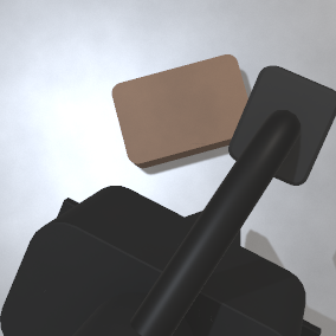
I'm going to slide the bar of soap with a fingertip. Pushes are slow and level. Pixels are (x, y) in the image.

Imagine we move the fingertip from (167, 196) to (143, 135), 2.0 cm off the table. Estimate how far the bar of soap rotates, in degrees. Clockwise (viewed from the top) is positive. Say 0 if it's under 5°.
20
